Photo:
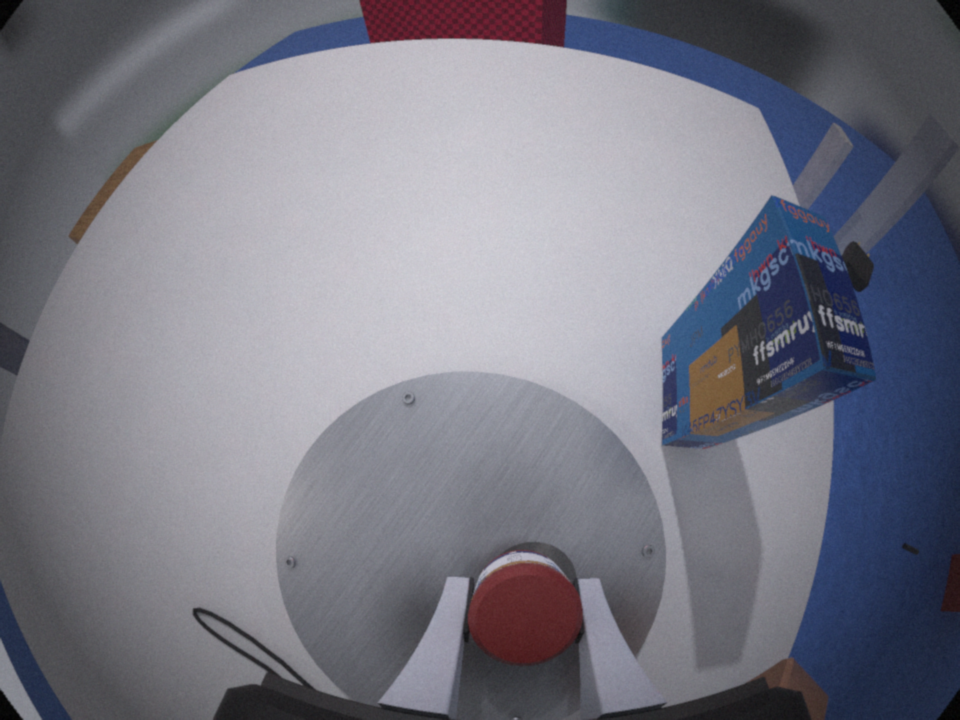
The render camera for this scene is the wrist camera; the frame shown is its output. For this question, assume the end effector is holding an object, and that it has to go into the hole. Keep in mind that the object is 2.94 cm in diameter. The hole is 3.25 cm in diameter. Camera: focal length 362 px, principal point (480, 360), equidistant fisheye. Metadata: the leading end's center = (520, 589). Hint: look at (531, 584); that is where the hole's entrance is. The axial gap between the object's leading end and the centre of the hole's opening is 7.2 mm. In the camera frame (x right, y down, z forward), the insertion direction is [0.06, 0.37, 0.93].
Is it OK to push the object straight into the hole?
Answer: No. Shift the object 4.3 mm right. Then guide it straight in.
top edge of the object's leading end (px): (520, 554)
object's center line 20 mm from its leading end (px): (523, 606)
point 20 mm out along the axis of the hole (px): (536, 599)
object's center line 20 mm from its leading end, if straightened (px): (523, 606)
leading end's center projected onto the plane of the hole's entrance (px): (519, 584)
